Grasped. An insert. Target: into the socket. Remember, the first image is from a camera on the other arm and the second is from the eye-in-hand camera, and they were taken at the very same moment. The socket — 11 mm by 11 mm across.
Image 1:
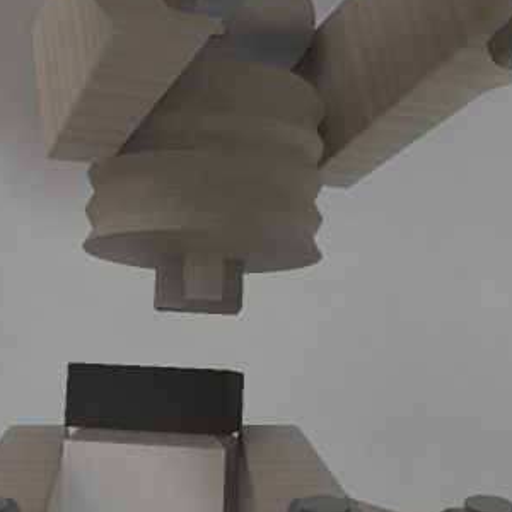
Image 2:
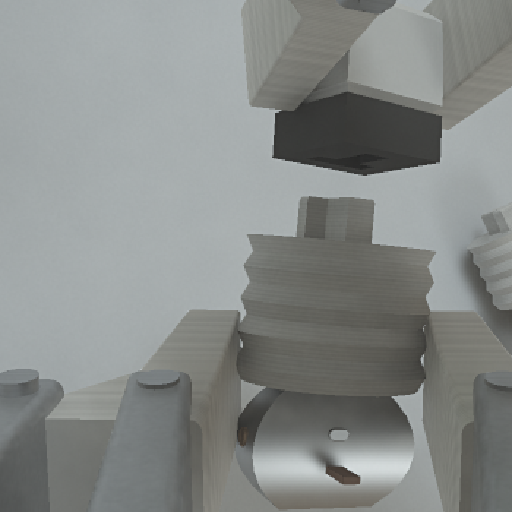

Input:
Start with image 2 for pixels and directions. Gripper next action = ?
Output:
Tilt the insert's tail end 2.1 degrees to the right and 4.3 degrees nearer to the camera, pivoting on its tip. Twist it 12.5 degrees clockwise, as seen from its tail end. Shift the insert 1.0 mm to the right and 7.3 mm further from the camera. Then push it straight in.

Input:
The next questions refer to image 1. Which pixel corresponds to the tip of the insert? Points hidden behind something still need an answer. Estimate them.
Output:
(199, 306)

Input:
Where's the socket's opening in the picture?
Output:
(161, 368)

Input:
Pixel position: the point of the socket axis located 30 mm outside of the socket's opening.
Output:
(172, 131)

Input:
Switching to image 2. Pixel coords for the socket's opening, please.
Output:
(355, 160)

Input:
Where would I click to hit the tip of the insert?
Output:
(346, 199)

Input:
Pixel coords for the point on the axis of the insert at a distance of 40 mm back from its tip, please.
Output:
(321, 475)

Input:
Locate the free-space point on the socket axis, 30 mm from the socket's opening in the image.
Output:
(345, 354)

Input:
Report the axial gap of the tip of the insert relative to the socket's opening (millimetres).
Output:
7.4 mm

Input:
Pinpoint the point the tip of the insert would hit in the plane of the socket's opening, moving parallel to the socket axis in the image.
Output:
(349, 150)

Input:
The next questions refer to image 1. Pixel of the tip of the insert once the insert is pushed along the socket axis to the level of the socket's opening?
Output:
(197, 368)

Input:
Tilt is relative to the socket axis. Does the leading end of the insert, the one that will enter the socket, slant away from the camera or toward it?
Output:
toward

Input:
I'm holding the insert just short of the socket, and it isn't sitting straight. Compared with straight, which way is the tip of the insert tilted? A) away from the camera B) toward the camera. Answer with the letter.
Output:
B

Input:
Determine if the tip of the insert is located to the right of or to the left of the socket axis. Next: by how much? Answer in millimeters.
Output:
Right, 4.3 mm

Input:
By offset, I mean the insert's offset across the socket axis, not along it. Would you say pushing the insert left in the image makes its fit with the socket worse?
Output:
No
